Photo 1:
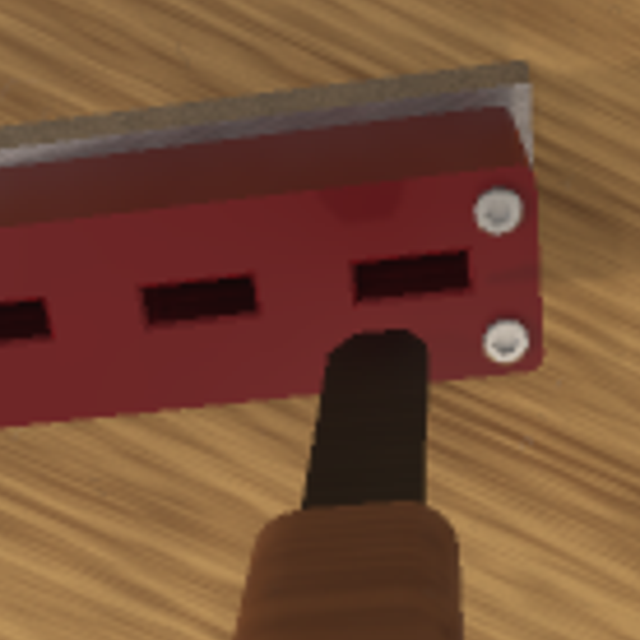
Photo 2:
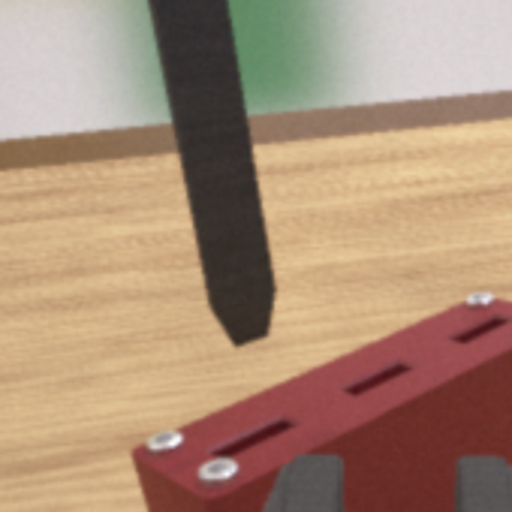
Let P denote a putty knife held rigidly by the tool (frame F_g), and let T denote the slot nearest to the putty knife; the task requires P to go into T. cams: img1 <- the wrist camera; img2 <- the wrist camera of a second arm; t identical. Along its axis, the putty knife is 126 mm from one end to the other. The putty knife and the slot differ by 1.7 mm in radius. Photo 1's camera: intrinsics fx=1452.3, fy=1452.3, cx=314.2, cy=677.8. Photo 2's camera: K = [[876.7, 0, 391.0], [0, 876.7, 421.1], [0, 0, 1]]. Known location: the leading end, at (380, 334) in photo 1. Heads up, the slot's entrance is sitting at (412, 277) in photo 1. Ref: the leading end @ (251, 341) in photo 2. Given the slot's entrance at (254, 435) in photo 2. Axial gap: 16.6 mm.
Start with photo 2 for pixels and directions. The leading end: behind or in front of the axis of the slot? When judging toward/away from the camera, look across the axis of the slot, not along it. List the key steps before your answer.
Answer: Photo 2: leading end at (251, 341), slot at (254, 435)
Photo 1: leading end at (380, 334), slot at (412, 277)
Let g be the gap along the axis, d the offset away from photo 2's camera, and s the offset to the right in photo 2
s ≈ 3.2 mm
In photo 2 it looks 16.7 mm out along the axis: 0.9 g + 0.43 d = 16.7
In photo 1 it looks 7.0 mm out along the axis: 0.29 g + 0.84 d - 0.45 s = 7.0
Solving: g = 16.5 mm, d = 4.4 mm
Final answer: behind
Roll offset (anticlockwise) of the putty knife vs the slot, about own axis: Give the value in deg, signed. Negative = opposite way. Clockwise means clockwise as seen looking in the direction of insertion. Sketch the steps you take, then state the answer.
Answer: Across its leading end, its midline runs from (235, 347) to (267, 335)
Matched to the slot, that would run from (235, 347) to (267, 335)
So it's rolled about 0°
Final answer: 0
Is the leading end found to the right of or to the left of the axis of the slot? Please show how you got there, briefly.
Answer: Leading end at (251, 341), slot at (254, 435)
Gap along the axis ≈ 16.6 mm
Pushed straight in, it lands at (268, 423)
Its miss has a component of 17.1 px to the right
Scale that way ≈ 5.42 px/mm
Offset = 17.1 / 5.42 = 3.2 mm
Final answer: right
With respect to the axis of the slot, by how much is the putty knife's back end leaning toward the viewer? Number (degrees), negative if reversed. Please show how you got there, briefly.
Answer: If it were straight, the putty knife would be seen about 71° from end-on
It's seen about 72° from end-on
Its back end leans 72 - 71 = 1° away from the viewer, so its leading end points toward the viewer
Final answer: -1
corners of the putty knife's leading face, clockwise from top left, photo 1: (354, 333), (405, 328), (406, 335), (355, 340)
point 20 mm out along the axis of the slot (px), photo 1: (415, 323)
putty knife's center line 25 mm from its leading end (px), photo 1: (373, 408)
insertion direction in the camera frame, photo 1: [0.04, -0.54, 0.84]
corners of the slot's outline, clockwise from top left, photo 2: (209, 449), (281, 415), (297, 422), (224, 457)
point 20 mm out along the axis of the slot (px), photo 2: (231, 334)
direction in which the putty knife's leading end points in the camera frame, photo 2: [0.11, 0.91, 0.41]
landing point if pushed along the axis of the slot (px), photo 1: (380, 295)
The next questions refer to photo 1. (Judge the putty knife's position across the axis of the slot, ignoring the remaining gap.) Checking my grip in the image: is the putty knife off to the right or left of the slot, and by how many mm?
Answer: Left, 4.7 mm
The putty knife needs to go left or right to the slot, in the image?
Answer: Right
